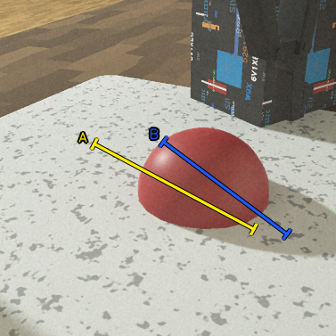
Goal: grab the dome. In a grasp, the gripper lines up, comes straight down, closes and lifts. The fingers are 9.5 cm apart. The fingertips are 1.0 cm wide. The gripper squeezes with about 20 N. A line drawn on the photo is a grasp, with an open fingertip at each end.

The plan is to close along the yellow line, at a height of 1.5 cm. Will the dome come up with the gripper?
No.
